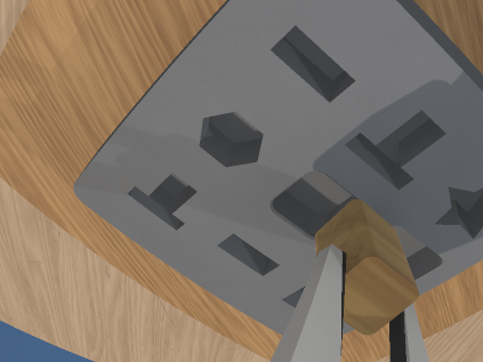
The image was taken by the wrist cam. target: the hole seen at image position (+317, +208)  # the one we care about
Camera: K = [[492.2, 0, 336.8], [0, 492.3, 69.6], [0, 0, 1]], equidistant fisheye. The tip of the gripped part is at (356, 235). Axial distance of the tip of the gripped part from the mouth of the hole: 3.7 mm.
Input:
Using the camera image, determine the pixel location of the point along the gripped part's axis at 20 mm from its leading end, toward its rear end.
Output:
(363, 271)
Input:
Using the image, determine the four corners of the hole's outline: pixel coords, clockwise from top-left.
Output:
(266, 205), (316, 168), (368, 209), (318, 243)
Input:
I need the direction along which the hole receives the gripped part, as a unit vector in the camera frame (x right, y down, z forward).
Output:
[0.05, -0.45, 0.89]
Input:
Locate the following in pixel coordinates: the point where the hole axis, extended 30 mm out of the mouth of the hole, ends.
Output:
(307, 286)
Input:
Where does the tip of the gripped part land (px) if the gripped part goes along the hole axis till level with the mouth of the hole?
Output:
(356, 226)
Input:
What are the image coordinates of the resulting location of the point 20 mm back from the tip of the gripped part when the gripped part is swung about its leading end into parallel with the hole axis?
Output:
(354, 286)
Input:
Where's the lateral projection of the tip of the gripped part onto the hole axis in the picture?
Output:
(316, 216)
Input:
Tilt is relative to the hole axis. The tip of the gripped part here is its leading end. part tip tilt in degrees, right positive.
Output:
-6
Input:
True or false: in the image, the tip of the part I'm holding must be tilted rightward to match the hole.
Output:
True
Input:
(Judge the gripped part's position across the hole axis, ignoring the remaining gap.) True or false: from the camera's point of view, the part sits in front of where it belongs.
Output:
False
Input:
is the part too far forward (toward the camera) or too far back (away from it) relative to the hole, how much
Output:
too far back, 6.7 mm
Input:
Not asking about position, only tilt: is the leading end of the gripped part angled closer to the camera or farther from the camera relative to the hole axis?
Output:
Farther
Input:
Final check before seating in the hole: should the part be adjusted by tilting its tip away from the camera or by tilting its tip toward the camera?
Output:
It should be adjusted by tilting its tip 17° toward the camera.
